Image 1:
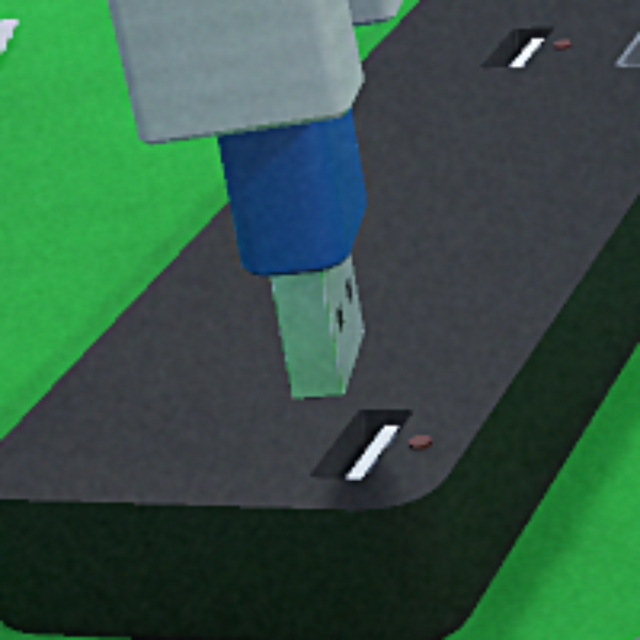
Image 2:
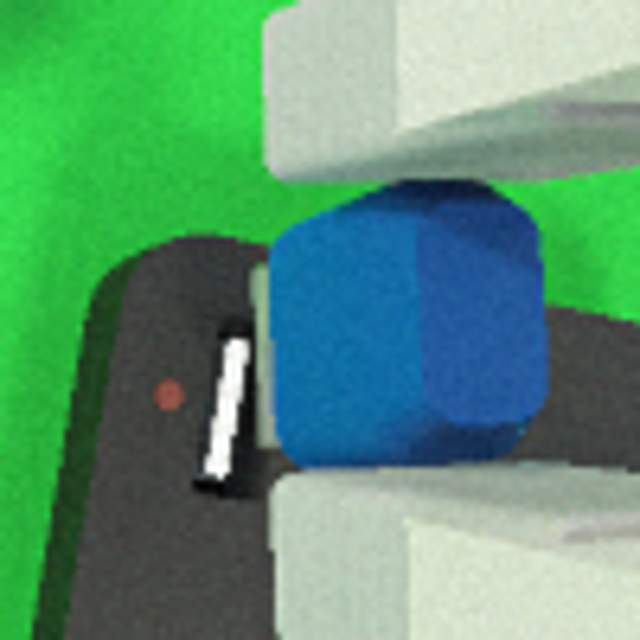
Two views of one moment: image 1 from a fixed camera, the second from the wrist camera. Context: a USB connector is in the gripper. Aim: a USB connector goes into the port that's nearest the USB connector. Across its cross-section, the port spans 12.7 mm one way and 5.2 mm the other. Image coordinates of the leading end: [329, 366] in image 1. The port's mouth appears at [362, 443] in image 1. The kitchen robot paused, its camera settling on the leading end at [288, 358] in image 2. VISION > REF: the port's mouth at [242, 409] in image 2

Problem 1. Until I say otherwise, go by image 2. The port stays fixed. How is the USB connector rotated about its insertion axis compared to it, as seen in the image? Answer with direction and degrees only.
counterclockwise 12 degrees
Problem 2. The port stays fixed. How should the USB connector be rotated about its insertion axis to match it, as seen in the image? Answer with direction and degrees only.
clockwise 12 degrees
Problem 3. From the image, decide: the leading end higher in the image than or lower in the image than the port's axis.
Higher
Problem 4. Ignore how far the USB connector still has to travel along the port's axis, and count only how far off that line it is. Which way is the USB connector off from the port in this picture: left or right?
right
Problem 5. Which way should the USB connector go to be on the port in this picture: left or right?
left
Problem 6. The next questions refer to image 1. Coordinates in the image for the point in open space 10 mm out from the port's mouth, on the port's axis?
[343, 338]
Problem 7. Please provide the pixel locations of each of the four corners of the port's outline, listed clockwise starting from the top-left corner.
[359, 409], [414, 410], [364, 478], [307, 477]
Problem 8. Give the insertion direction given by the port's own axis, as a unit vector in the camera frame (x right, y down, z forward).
[0.15, 0.93, 0.33]
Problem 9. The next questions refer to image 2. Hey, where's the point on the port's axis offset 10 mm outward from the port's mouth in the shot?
[280, 406]
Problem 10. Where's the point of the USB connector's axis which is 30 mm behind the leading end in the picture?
[436, 323]
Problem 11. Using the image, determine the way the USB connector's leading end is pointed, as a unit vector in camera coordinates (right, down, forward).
[-0.29, 0.07, 0.96]
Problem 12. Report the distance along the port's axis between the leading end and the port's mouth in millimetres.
9.0 mm
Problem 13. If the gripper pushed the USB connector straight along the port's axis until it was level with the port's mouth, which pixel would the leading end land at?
[253, 363]
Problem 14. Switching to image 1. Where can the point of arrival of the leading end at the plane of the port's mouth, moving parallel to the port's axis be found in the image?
[346, 461]
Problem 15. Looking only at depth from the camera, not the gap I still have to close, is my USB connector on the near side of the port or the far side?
It's on the near side.
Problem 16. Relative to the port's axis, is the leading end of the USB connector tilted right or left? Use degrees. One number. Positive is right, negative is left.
0
